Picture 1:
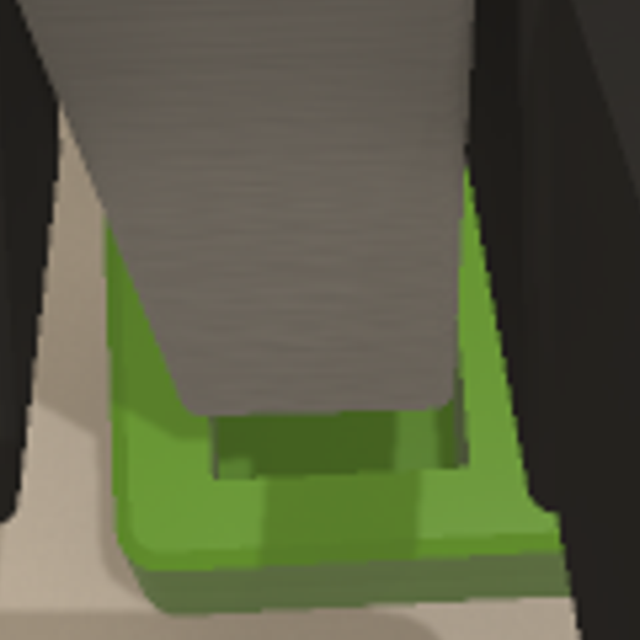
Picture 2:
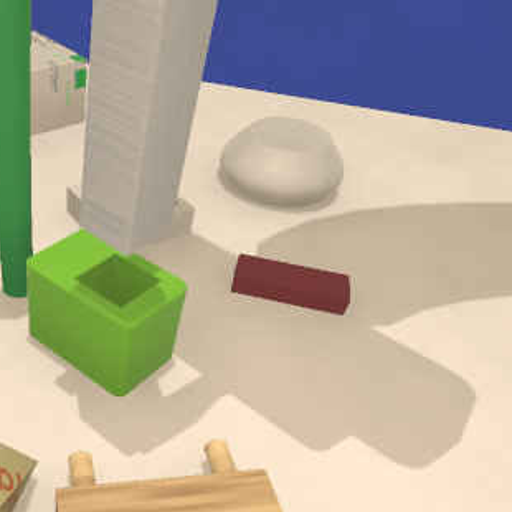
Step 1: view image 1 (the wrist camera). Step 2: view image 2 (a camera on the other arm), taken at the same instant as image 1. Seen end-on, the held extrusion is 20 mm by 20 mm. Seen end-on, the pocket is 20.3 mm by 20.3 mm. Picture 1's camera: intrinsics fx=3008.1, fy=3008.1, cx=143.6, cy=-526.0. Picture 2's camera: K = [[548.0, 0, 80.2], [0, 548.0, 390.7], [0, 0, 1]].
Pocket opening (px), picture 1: (332, 342)
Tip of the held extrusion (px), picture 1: (311, 273)
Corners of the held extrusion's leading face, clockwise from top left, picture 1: (175, 145), (438, 135), (454, 408), (180, 416)
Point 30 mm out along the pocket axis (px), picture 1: (332, 262)
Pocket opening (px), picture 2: (118, 279)
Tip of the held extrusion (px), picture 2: (124, 227)
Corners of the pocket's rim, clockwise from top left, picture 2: (74, 278), (115, 253), (161, 280), (121, 308)
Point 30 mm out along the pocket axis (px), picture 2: (127, 194)
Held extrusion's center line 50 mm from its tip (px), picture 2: (150, 35)
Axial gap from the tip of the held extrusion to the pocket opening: 20 mm
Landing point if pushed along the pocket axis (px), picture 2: (118, 283)
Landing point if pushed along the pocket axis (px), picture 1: (313, 327)
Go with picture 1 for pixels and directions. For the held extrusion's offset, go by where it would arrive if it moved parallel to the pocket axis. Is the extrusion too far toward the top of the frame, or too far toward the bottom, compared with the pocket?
Too far toward the top
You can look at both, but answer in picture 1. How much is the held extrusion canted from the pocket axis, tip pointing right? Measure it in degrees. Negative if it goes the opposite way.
2
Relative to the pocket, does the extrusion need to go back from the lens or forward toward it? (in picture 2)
Back from the lens, 2 mm.
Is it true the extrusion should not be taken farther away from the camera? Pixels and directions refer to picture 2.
No
